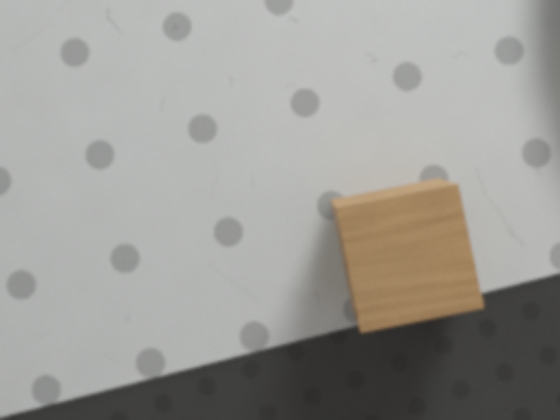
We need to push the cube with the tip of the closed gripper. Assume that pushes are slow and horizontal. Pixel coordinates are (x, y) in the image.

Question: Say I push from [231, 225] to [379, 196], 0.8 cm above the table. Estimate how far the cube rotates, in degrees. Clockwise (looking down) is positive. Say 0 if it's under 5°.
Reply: 49
